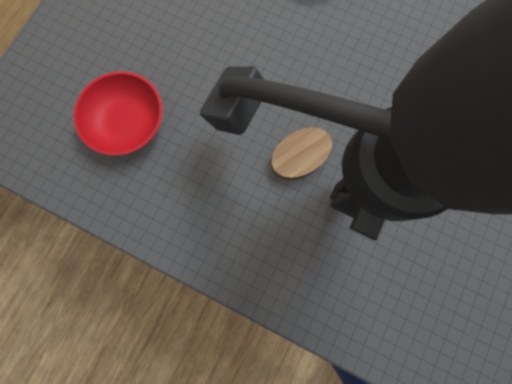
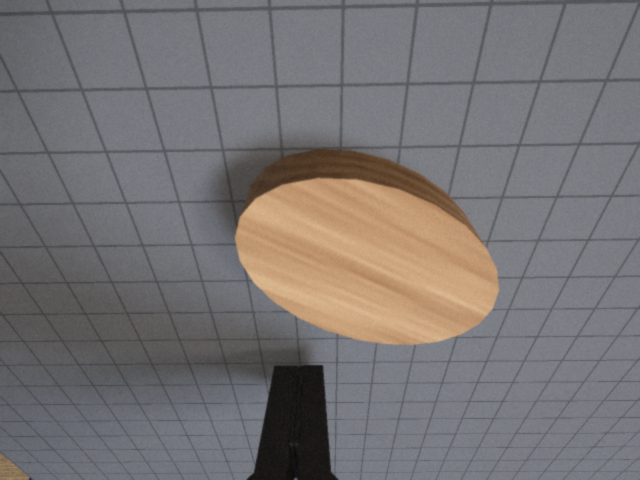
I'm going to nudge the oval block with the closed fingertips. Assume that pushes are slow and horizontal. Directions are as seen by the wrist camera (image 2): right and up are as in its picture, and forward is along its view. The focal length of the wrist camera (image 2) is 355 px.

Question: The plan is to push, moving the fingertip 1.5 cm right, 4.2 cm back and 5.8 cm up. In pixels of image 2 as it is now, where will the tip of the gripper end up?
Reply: (354, 215)

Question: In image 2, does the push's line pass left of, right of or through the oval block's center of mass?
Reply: Left of it

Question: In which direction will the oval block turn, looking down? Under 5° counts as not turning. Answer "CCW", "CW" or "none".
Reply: CW

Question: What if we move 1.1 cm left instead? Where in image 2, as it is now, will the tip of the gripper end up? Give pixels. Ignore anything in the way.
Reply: (269, 384)
